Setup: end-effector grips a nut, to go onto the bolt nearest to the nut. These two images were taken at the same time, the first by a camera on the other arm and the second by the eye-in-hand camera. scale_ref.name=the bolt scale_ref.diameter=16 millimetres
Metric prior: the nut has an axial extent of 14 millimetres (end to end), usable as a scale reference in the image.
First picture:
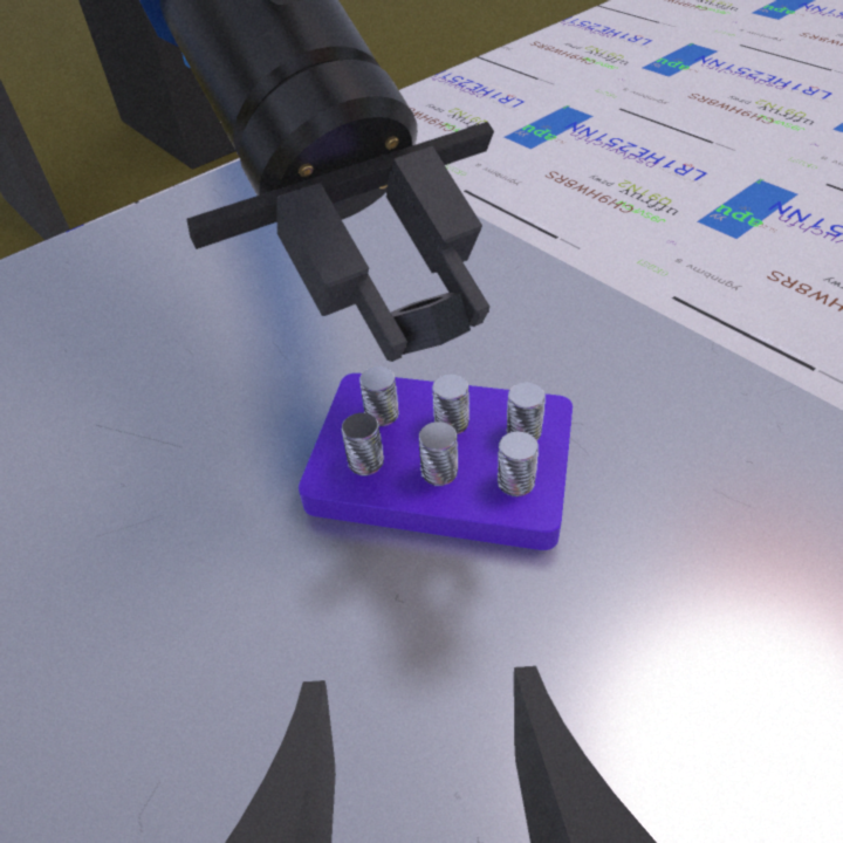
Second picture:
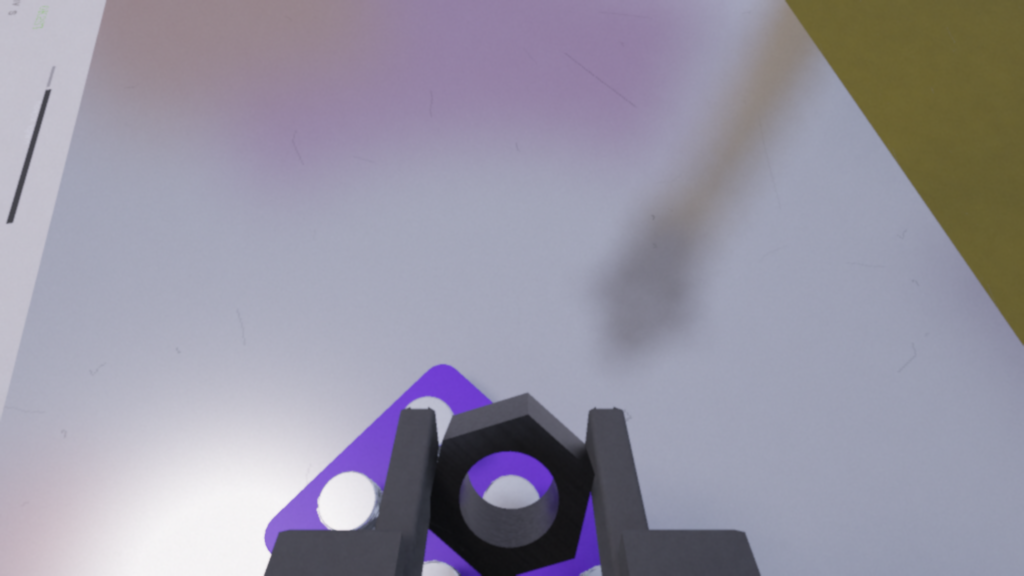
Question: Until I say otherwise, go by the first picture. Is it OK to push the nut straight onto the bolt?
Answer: Not yet. Tilt the nut's top 14.5° right and 31.6° toward the camera, pivoting on its lower end. Shift the nut 0.9 mm toward the camera. Then push it straight on.
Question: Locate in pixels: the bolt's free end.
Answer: [437, 435]
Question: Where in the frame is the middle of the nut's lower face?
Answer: [432, 340]
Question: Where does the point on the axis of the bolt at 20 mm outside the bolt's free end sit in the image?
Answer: [435, 400]
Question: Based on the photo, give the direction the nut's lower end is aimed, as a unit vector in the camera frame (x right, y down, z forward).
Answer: [0.31, 0.92, 0.25]
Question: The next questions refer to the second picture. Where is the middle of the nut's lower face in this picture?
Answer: [510, 466]
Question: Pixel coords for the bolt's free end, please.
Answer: [511, 504]
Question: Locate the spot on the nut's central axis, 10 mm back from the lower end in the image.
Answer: [509, 490]
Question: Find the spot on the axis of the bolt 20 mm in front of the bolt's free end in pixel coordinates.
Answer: [511, 491]
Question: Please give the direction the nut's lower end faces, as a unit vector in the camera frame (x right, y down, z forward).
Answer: [0.02, -0.09, 1.00]
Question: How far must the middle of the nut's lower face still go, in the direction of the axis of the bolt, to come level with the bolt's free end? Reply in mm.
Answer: 49.7 mm
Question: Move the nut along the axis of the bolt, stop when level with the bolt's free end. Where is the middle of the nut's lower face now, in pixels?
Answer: [509, 507]
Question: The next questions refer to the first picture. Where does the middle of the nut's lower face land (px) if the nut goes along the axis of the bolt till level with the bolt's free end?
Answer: [437, 433]
